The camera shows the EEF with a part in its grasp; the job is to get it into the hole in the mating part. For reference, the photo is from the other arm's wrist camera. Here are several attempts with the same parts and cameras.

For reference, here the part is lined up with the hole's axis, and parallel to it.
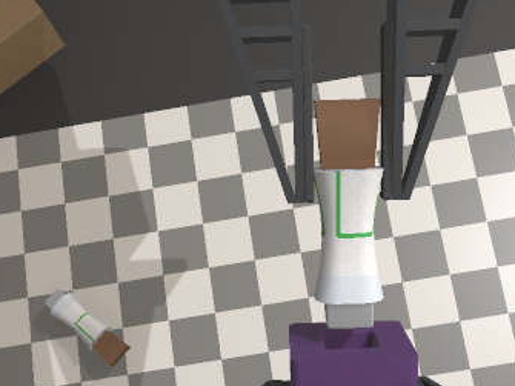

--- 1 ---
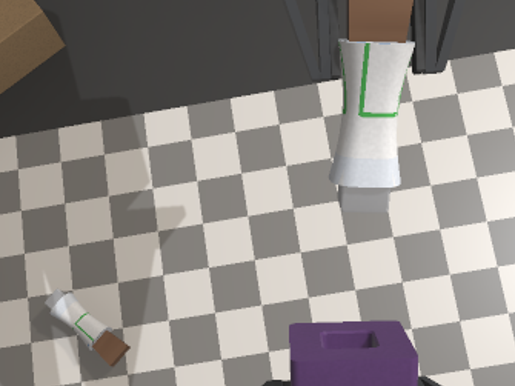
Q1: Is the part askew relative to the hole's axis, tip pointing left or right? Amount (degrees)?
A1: left, 5 deg
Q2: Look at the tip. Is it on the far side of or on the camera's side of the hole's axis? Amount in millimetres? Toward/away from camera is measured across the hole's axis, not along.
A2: far side, 1.8 mm
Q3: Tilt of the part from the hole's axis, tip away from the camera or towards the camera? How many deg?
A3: away, 9 deg

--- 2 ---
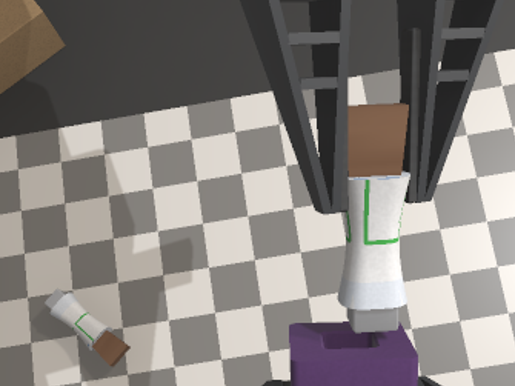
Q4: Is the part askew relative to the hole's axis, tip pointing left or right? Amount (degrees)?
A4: 0 deg
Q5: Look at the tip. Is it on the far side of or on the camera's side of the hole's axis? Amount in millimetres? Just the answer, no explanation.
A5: far side, 2.3 mm
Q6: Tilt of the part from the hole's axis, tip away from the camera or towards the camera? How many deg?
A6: away, 4 deg

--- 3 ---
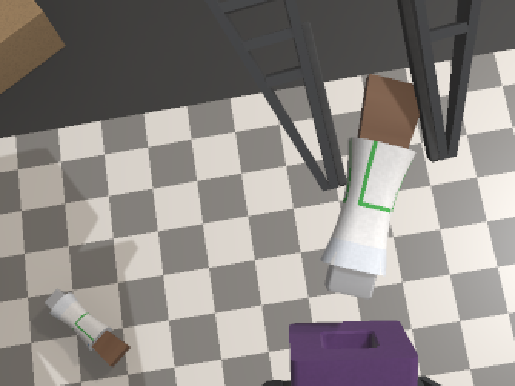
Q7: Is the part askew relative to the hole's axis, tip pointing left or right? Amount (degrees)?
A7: left, 14 deg
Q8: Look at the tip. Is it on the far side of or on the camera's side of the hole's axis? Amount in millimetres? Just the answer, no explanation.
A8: far side, 5.2 mm
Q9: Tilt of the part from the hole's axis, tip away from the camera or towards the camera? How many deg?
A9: towards, 9 deg

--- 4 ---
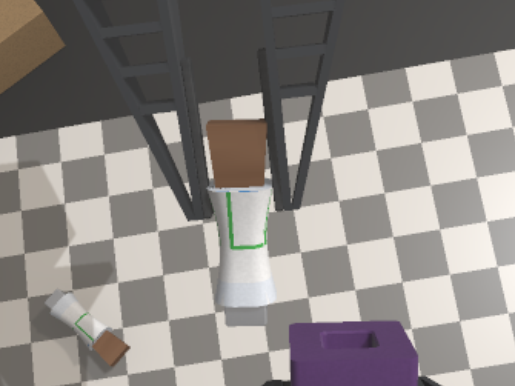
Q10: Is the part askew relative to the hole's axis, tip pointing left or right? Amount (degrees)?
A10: 0 deg
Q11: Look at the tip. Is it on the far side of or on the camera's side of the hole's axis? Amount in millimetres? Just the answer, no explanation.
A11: far side, 15.2 mm
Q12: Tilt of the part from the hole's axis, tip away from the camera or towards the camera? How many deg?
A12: away, 10 deg

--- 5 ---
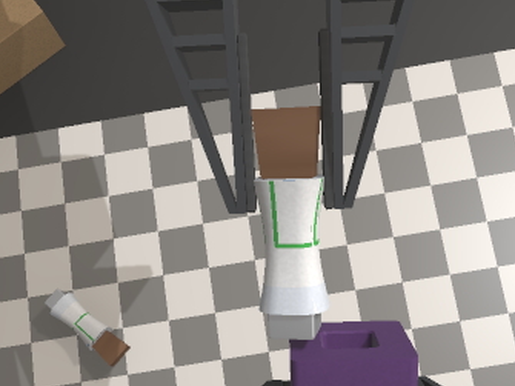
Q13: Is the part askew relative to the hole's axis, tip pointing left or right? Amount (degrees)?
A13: right, 1 deg
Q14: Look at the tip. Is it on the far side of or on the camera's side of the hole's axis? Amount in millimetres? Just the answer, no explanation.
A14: camera's side, 3.3 mm
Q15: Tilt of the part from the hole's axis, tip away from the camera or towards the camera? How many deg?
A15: 0 deg

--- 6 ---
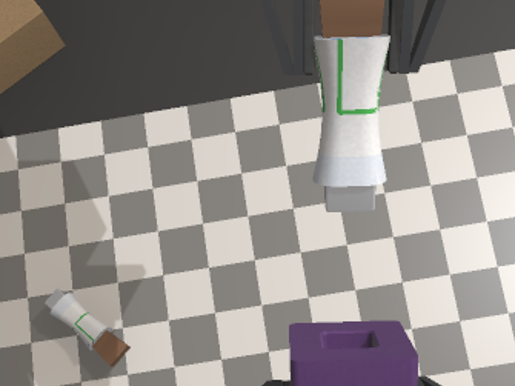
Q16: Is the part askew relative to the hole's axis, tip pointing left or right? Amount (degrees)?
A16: left, 1 deg
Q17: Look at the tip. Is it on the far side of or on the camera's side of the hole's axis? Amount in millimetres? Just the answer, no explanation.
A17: camera's side, 1.7 mm
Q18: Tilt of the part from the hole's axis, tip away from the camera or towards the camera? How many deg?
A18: away, 9 deg

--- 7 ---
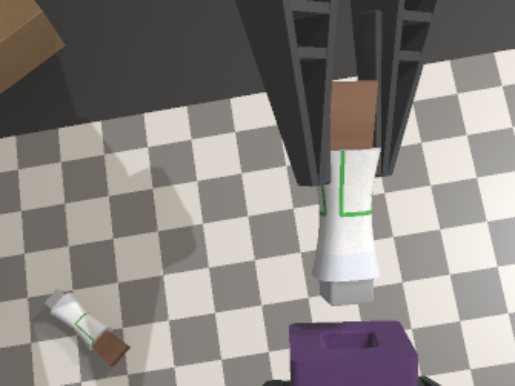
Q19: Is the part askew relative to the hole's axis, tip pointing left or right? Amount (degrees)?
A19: 0 deg
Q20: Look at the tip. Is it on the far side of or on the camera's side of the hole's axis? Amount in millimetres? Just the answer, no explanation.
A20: far side, 5.2 mm
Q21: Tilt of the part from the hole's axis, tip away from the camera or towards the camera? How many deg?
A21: 0 deg
